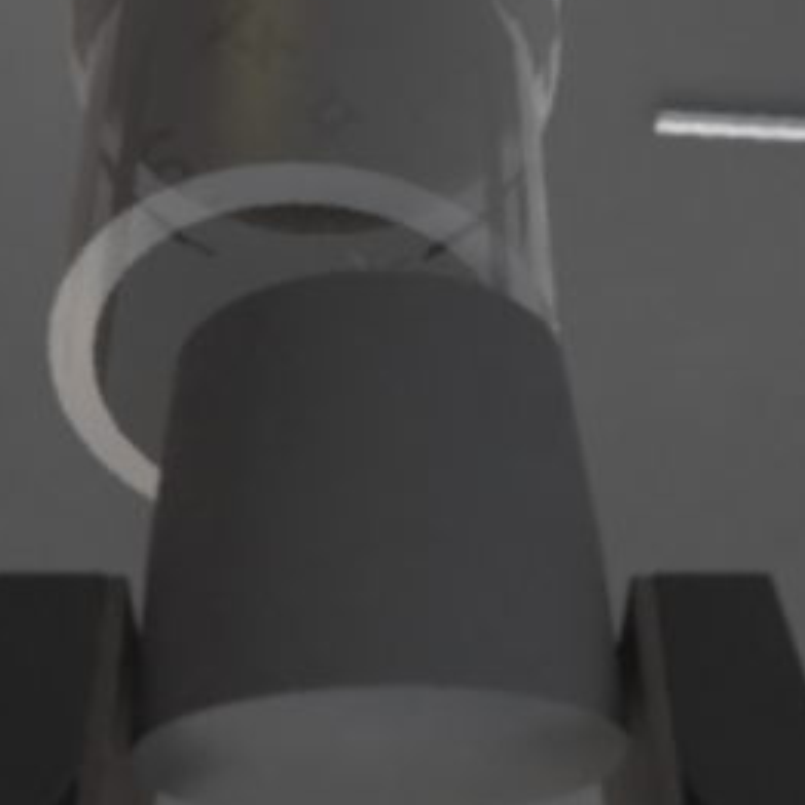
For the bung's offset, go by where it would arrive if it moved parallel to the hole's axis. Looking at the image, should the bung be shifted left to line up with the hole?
Yes

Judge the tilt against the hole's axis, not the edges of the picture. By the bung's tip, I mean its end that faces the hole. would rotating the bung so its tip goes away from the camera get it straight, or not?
yes

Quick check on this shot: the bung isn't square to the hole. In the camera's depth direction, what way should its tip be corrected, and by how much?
Away from the camera, 16°

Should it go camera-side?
No.

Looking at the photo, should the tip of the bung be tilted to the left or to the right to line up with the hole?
To the right.
